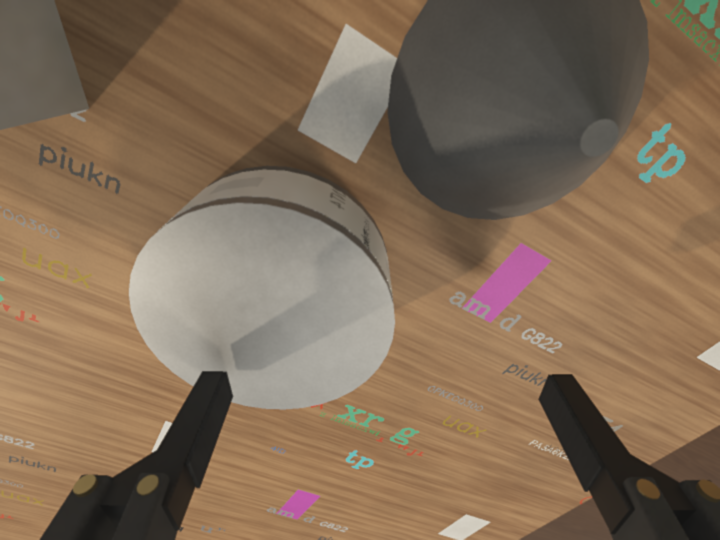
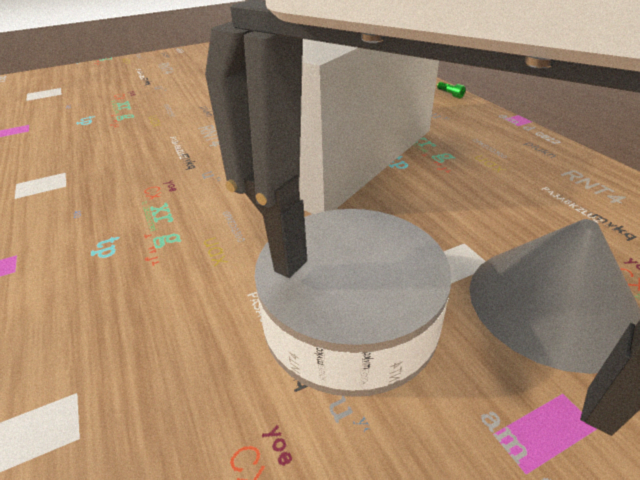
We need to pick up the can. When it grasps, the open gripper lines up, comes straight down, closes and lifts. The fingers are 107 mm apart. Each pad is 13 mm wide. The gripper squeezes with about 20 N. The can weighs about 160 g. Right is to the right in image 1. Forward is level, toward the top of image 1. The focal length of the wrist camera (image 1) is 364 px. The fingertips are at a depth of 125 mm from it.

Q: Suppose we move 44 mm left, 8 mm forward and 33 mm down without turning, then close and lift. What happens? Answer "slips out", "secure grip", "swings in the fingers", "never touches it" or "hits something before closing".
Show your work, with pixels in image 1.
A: Open fingertips: (144, 305) and (406, 307)
Their height above the table: 8 mm
Way in: clear.
The fingers overlap it by 27 mm from their tips.
Width at the pads: 83 mm
Once gripped, the pads press on it about 10° from head-on.
Weight: about 160 g
Center of mass: (275, 294), 13 mm horizontally from the middle of where it's gripped
The pads can hold that.
Answer: secure grip
